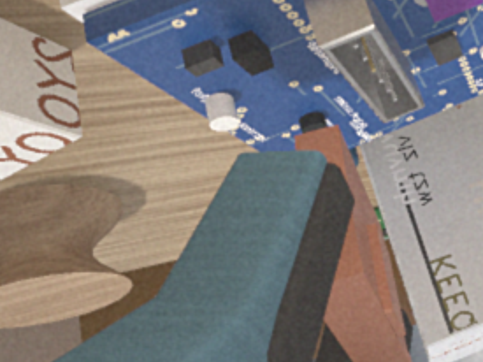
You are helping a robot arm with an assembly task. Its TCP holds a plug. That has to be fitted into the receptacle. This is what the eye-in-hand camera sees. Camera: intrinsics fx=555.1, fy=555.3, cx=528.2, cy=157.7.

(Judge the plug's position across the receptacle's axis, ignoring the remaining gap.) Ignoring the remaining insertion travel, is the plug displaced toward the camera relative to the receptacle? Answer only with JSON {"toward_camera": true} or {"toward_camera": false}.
{"toward_camera": false}
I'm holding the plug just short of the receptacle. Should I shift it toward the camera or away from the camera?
I should shift it toward the camera.
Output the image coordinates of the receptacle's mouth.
(380, 82)
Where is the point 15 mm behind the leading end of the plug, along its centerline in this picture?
(353, 254)
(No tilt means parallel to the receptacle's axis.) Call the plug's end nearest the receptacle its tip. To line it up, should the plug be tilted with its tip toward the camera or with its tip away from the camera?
Tilt it 20° with its tip toward the camera.
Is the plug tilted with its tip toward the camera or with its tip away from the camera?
It's tilted 20° with its tip away from the camera.
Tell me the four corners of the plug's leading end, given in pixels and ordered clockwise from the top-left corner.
(294, 134), (337, 123), (381, 227), (347, 238)
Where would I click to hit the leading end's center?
(343, 186)
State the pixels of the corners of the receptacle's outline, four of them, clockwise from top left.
(328, 49), (370, 32), (419, 107), (387, 120)
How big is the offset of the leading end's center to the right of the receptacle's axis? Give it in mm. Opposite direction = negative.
-11.8
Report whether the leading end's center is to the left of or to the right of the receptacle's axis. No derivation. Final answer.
Left
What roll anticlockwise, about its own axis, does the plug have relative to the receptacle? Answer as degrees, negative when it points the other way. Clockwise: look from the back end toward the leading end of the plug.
-10
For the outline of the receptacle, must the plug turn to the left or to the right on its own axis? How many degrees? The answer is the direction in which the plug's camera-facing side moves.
10 degrees left
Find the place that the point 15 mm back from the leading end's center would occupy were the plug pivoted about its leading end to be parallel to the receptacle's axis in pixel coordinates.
(366, 265)
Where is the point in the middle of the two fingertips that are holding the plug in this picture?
(340, 262)
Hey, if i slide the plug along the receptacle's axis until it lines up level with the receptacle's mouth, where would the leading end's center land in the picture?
(318, 106)
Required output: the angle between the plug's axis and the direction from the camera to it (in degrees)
47
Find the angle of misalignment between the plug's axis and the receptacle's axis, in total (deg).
21
